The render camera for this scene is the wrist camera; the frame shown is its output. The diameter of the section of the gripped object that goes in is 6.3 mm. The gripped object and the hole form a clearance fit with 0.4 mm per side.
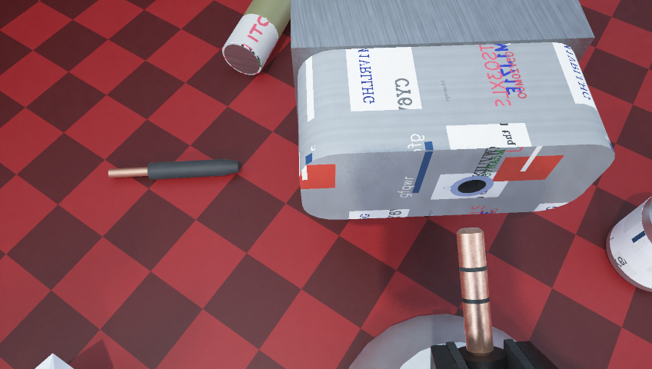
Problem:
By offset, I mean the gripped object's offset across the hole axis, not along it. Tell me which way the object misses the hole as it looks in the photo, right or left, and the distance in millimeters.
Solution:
Left, 2.6 millimeters

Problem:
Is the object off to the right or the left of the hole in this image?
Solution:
The left

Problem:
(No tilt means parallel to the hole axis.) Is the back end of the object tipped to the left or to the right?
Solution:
left

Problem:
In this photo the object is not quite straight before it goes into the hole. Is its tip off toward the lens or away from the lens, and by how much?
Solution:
Toward the lens, 27°

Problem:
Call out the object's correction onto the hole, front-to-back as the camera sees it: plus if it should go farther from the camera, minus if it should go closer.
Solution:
+1.2 mm

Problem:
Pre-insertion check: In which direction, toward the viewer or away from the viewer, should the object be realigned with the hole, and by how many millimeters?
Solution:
Away from the viewer, 1.2 mm
